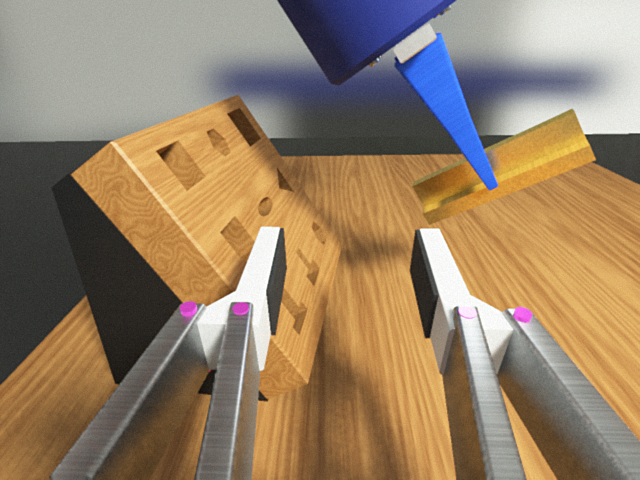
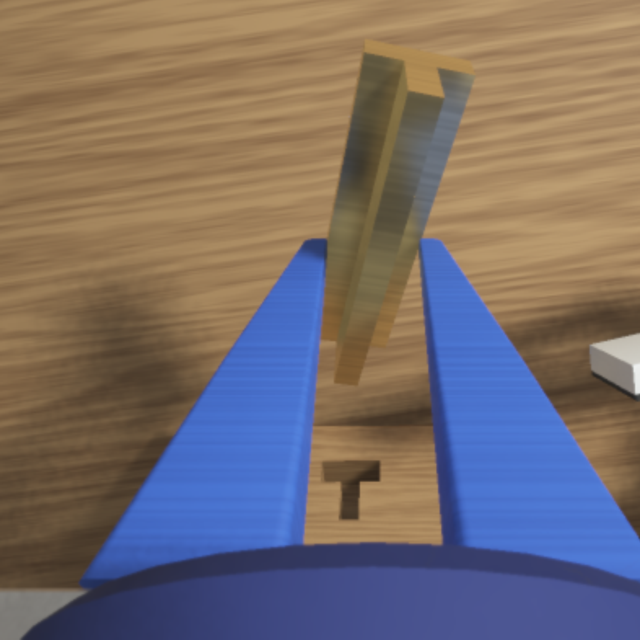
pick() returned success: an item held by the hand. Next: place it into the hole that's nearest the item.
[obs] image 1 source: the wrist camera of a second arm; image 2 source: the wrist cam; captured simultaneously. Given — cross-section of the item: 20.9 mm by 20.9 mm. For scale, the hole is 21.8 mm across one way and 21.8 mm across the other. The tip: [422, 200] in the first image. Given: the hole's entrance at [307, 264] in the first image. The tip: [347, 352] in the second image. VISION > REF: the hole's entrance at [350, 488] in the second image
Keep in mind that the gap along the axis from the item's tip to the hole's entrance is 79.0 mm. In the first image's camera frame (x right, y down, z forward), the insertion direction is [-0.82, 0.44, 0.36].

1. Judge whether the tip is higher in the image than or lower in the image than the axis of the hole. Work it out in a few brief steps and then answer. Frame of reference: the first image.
Tip at [422, 200], hole at [307, 264]
Gap along the axis ≈ 79.0 mm
Pushed straight in, it lands at [303, 261]
Its miss has a component of 3.8 px up in the image
Scale that way ≈ 1.63 px/mm
Offset = 3.8 / 1.63 = 2.3 mm
=> Higher

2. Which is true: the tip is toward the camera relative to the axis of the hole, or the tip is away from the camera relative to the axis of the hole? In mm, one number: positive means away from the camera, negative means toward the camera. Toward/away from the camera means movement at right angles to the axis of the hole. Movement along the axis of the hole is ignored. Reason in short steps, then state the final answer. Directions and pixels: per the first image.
The first image: tip at [422, 200], hole at [307, 264]
The second image: tip at [347, 352], hole at [350, 488]
Let g be the gap along the axis, d the offset away from the first image's camera, and s the offset downward in the first image
s ≈ -2.3 mm
In the first image it looks 70.7 mm out along the axis: 0.91 g + 0.41 d = 70.7
In the second image it looks 1.6 mm across the axis (right is positive): -0.9 d + 0.44 s = 1.6
Solving: g = 79.0 mm, d = -2.9 mm
=> -2.9

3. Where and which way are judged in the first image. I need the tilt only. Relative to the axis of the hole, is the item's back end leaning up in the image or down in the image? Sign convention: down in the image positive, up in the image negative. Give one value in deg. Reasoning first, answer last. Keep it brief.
Tip at [422, 200]
50 mm back along its center line: [517, 158]
If it were straight, that would be at [514, 152]
The difference has a component of 7.5 px down in the image
At about 2.07 px/mm, that's 7.5 / 2.07 = 3.6 mm
Its back end leans asin(3.6 / 50) = 4° that way, so its tip points up in the image
=> +4

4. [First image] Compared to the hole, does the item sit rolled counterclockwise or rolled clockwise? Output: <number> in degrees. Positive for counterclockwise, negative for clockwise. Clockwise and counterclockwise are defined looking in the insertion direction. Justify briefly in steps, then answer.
Across its tip, its midline runs from [412, 184] to [431, 215]
Matched to the hole, that would run from [412, 184] to [431, 215]
So it's rolled about 0°
=> 0

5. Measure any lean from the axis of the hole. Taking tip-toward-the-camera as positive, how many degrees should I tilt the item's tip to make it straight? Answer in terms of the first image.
11 degrees

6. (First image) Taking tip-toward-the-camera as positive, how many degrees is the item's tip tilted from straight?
-11 degrees
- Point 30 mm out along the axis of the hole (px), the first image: [348, 242]
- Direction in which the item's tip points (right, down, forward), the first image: [-0.77, 0.34, 0.54]
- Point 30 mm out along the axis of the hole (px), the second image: [346, 443]
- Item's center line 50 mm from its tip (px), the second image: [388, 197]
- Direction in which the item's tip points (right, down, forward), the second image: [-0.20, 0.76, 0.61]
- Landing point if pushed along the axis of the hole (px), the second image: [355, 497]
